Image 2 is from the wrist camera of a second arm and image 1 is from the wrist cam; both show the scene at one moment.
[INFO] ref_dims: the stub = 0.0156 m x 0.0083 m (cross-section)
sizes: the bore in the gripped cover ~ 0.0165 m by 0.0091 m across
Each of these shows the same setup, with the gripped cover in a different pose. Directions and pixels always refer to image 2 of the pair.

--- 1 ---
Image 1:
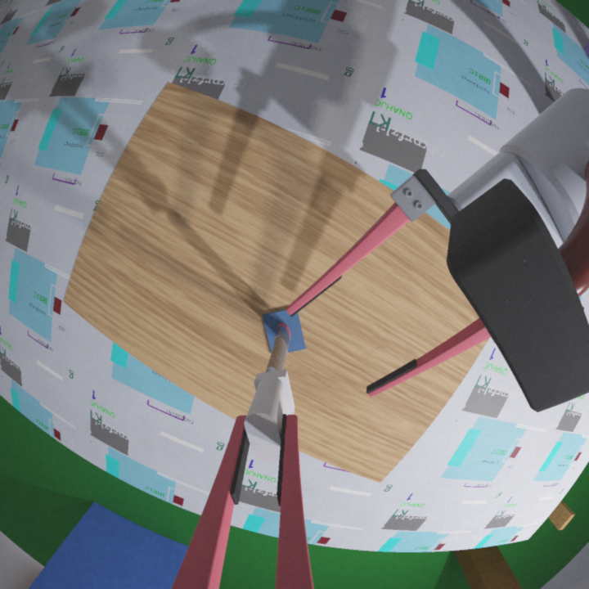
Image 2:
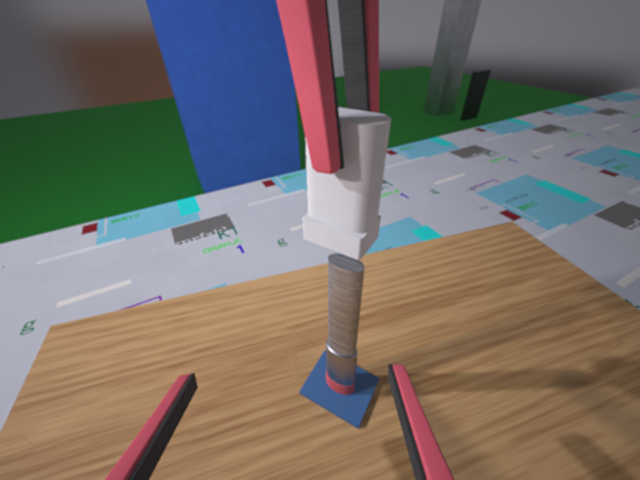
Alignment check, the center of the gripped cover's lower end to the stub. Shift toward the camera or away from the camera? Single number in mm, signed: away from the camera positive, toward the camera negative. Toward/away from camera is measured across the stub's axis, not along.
1.7
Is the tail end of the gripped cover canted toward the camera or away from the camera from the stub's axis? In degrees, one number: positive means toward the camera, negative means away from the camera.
-1
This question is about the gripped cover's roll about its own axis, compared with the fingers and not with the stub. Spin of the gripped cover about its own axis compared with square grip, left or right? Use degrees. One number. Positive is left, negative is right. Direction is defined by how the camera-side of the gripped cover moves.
-7
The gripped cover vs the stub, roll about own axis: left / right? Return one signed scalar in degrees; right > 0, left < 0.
-2
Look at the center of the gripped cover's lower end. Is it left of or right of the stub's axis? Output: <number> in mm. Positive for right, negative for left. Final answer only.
-2.3
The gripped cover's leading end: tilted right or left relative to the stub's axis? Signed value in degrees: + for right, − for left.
-1
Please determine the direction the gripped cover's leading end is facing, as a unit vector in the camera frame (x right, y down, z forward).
[0.01, 0.80, 0.60]
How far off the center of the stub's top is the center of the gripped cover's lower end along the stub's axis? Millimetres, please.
13.3 mm

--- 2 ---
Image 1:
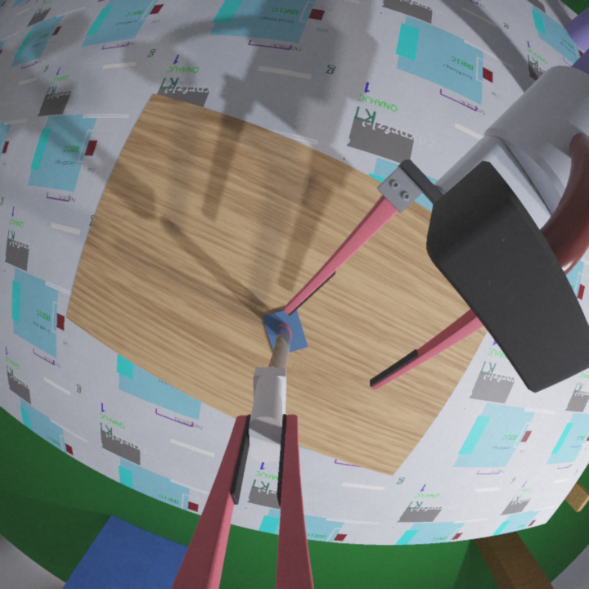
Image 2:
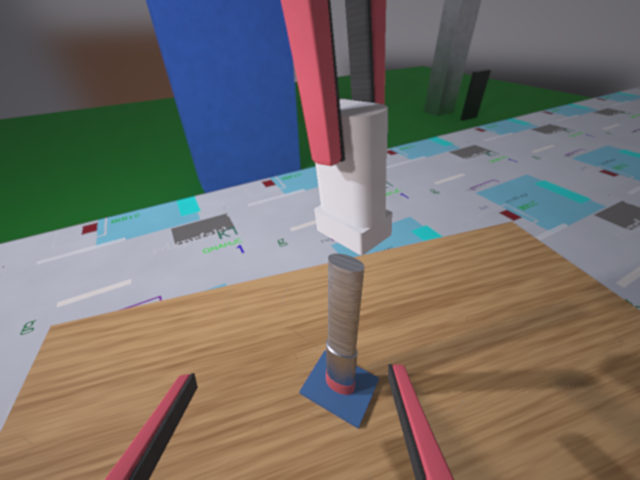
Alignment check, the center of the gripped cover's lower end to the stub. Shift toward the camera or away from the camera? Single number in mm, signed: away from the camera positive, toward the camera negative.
0.6
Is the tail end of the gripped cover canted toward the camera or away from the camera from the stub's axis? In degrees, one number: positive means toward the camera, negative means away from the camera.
-1
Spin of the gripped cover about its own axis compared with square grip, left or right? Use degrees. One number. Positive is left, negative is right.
6
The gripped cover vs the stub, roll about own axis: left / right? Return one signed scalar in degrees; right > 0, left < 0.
-19
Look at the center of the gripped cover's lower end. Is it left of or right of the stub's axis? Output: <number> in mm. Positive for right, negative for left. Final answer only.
2.1
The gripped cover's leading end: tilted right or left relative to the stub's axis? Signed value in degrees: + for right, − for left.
6
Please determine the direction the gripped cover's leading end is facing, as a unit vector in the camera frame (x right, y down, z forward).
[0.11, 0.79, 0.60]
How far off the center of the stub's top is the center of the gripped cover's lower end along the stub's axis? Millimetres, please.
15.3 mm

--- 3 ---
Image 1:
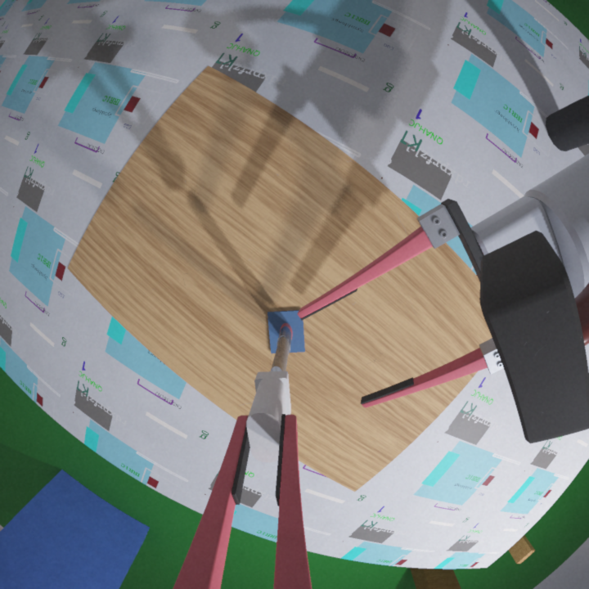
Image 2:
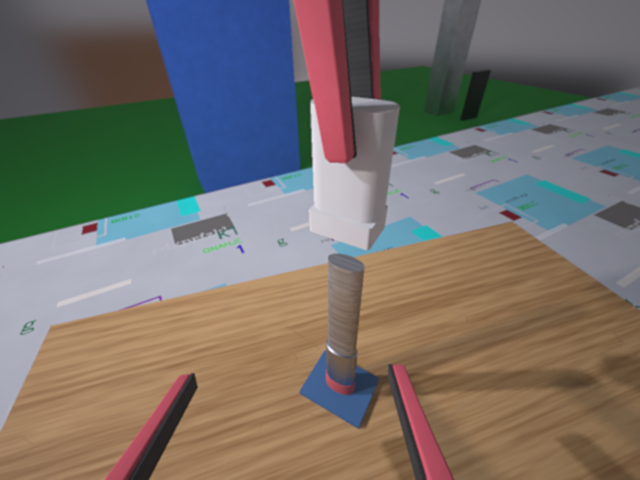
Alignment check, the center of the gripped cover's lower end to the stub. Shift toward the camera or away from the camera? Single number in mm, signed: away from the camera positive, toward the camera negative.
0.0
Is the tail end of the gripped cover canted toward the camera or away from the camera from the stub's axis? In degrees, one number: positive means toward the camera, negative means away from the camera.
0
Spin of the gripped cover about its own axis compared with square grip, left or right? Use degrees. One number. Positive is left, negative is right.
0
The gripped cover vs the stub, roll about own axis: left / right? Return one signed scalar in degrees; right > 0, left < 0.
0
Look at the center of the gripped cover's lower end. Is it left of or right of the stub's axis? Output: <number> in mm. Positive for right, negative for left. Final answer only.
0.0
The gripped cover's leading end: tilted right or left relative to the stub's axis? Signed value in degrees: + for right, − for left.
0
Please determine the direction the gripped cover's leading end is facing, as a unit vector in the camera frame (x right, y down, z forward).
[0.02, 0.78, 0.62]
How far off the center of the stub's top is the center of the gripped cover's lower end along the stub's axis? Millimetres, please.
16.1 mm

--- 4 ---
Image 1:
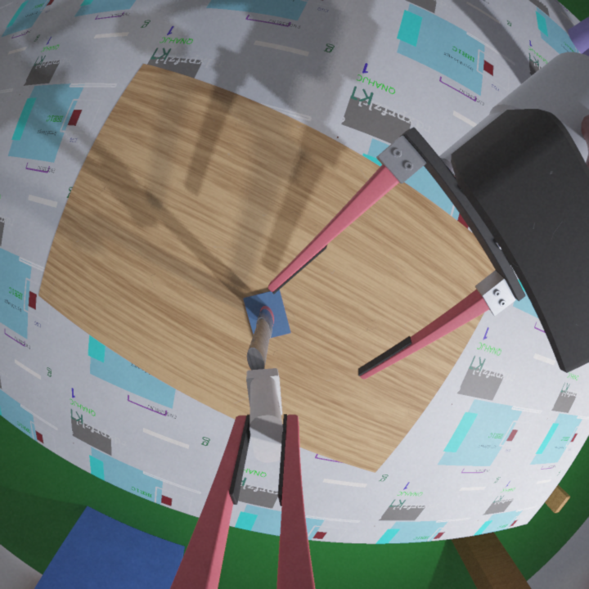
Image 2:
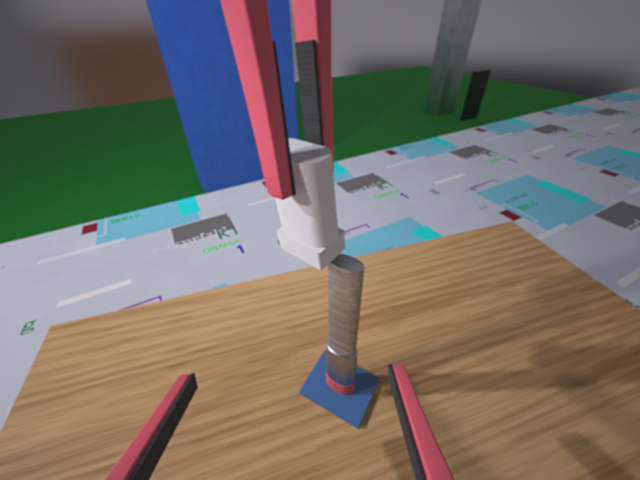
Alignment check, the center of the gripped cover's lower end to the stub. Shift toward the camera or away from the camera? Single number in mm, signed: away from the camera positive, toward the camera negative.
-7.2
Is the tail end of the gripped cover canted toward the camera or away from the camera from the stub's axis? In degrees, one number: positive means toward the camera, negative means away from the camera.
3
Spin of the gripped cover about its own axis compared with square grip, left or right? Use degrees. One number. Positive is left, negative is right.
1
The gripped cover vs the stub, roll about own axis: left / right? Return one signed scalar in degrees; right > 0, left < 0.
-11
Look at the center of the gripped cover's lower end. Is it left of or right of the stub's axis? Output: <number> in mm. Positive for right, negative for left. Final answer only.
-13.4
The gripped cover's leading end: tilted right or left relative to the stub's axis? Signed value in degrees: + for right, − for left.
5
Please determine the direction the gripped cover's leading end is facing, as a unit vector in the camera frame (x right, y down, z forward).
[0.11, 0.75, 0.65]
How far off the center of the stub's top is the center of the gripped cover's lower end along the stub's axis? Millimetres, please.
1.2 mm
